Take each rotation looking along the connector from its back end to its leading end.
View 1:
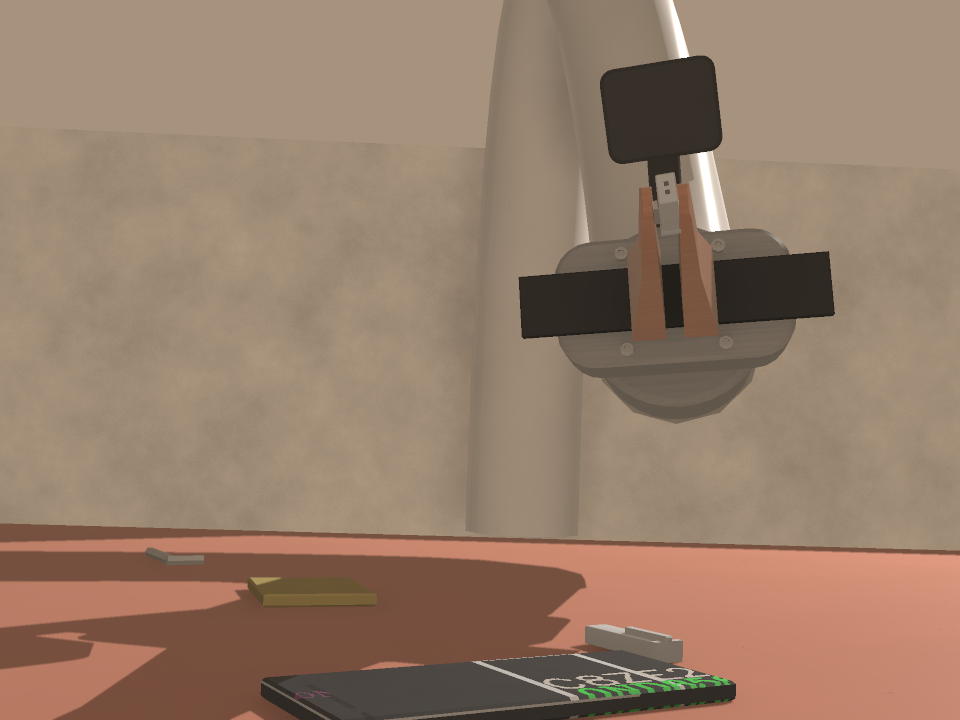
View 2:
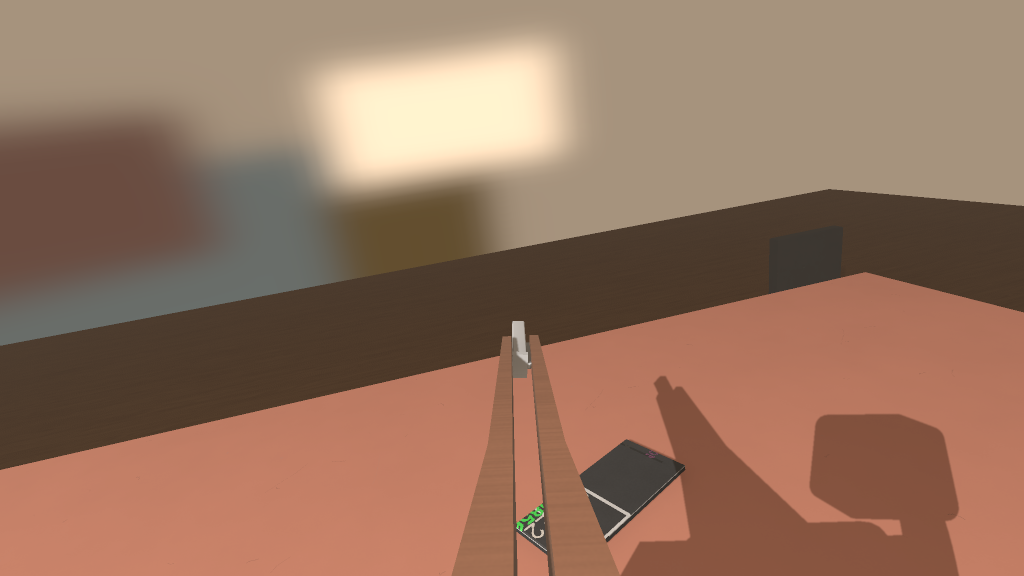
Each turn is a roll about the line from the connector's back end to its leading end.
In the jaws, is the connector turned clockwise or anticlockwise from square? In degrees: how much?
clockwise, 4 degrees

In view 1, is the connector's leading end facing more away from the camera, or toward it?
toward
